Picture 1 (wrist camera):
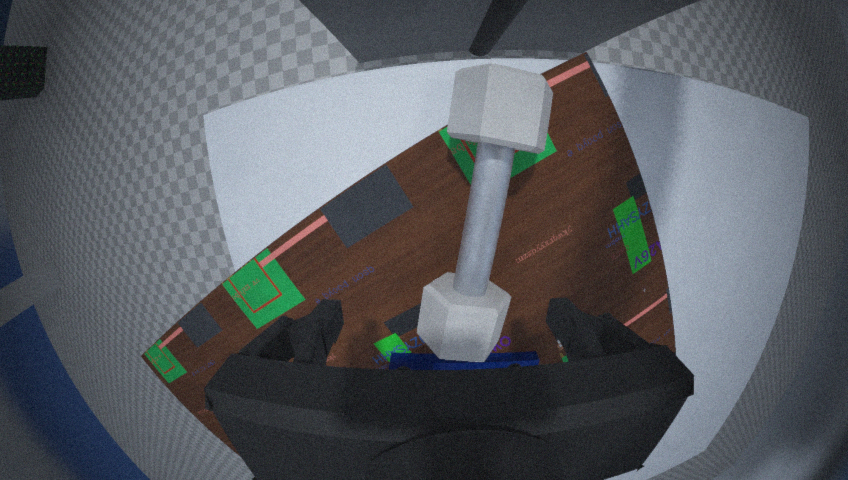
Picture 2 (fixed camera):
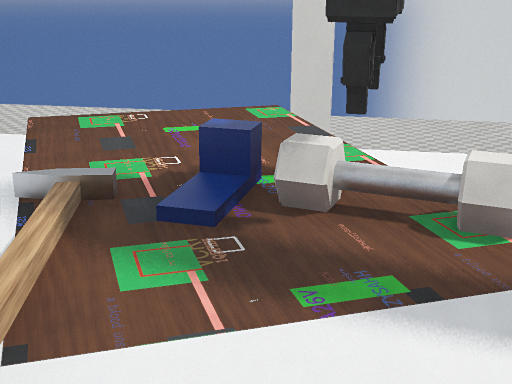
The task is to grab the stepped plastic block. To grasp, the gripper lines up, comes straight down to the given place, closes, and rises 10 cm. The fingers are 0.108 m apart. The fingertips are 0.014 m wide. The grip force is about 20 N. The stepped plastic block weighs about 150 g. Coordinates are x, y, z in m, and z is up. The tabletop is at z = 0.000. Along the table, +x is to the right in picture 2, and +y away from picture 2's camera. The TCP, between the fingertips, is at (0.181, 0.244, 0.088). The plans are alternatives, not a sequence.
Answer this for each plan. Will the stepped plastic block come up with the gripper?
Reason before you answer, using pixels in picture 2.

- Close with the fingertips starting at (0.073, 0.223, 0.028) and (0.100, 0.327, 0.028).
Open fingertips: (231, 176) and (263, 146)
Their height above the table: 0.028 m
Way in: clear.
The fingers overlap it by 0.028 m from their tips.
Width at the pads: 0.038 m
Once gripped, the pads press on it head-on.
Weight: about 150 g
Center of mass: (222, 168), 0.034 m horizontally from the middle of where it's gripped
The pads can hold that.
Answer: Yes.

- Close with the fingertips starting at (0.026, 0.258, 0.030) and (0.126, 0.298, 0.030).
Open fingertips: (178, 162) and (291, 151)
Their height above the table: 0.030 m
Way in: clear.
The fingers overlap it by 0.026 m from their tips.
They meet a corner or a slope.
That's too steep for friction to hold.
Answer: No.
